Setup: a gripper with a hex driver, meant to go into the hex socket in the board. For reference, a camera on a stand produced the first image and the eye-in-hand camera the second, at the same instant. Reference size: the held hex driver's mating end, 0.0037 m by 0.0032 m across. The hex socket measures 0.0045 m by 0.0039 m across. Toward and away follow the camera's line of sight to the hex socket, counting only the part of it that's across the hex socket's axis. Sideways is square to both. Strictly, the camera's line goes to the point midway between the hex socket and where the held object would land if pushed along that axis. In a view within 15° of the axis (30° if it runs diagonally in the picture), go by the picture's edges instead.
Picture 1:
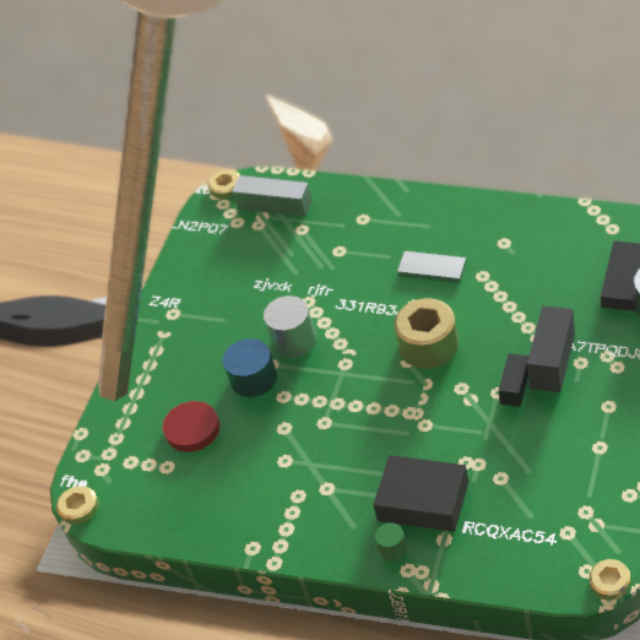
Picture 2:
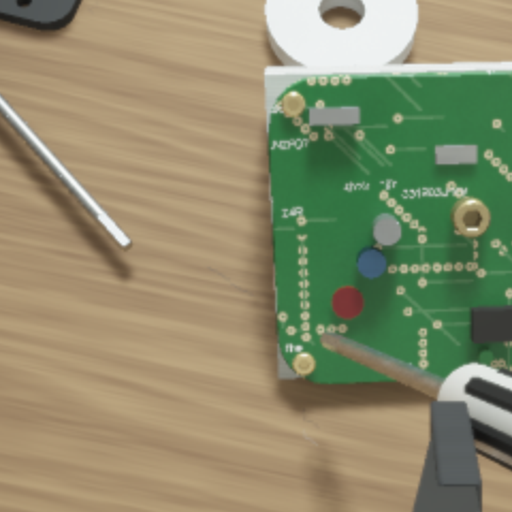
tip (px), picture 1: [112, 390]
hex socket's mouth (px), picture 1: [423, 319]
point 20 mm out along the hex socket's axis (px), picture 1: [403, 214]
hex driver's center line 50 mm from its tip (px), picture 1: [148, 84]
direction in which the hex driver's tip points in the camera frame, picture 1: [-0.30, 0.60, 0.74]
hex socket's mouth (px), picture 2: [472, 219]
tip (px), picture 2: [327, 339]
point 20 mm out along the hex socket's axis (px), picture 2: [488, 237]
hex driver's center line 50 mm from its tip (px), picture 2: [432, 385]
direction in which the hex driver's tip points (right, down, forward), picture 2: [-0.42, -0.16, 0.90]
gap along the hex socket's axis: 8 mm
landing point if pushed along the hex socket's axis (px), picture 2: [325, 328]
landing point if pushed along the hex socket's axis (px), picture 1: [131, 428]

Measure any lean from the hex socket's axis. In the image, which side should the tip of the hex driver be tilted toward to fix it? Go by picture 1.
Right

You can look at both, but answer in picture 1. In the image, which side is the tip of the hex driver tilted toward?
Left

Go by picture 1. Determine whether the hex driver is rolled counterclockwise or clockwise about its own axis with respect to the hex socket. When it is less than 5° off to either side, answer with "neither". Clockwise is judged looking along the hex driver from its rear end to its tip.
neither

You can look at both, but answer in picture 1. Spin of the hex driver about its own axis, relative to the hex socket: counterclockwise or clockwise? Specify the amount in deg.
0.0°

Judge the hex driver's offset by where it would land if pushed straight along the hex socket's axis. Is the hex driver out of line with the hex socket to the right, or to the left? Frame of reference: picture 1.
left

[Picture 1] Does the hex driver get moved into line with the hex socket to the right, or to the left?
right

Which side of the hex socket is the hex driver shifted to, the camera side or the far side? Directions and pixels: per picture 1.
The camera side, 3 mm.

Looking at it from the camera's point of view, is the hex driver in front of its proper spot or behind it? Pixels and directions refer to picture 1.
front

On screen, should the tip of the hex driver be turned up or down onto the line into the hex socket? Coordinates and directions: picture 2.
up

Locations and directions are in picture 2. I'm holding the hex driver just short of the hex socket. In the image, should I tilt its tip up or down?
Up
